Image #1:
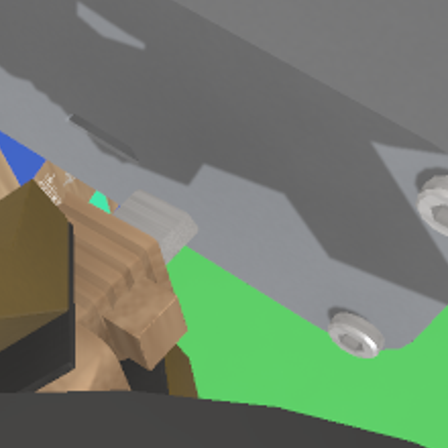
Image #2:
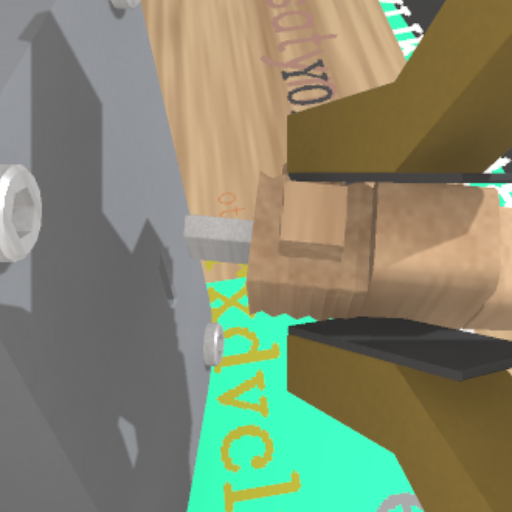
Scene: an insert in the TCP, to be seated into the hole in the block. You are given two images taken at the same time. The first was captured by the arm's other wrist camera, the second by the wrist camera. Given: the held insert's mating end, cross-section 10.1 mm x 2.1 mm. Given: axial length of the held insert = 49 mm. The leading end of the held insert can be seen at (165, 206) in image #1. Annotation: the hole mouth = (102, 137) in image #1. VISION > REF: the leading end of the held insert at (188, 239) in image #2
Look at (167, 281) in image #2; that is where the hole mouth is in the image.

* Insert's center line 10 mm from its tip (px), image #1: (106, 265)
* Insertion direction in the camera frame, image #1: [0.58, -0.75, 0.33]
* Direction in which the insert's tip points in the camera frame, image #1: [0.68, -0.67, 0.30]
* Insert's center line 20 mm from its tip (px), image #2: (369, 257)
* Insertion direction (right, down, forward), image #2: [-0.99, 0.00, 0.12]
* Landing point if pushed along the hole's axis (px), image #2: (141, 238)
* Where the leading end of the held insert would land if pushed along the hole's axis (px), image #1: (190, 172)
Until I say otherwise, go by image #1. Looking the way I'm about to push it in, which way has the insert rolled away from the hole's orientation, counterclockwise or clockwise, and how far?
Counterclockwise, 22°.
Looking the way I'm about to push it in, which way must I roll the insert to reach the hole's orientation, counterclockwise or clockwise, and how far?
Clockwise, 22°.
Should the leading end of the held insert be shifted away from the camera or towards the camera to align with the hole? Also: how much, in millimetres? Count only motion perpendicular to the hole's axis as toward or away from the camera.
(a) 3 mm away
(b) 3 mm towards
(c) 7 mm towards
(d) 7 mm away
d
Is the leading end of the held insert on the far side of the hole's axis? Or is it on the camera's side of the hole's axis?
Camera's side
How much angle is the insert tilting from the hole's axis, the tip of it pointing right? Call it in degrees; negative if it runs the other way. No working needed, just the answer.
7
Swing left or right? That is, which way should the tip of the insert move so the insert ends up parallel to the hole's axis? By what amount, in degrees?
7° left
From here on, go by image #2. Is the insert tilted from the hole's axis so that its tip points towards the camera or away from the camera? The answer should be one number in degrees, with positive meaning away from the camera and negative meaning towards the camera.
-5
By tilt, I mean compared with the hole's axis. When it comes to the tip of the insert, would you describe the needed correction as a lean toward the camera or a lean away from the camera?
Away
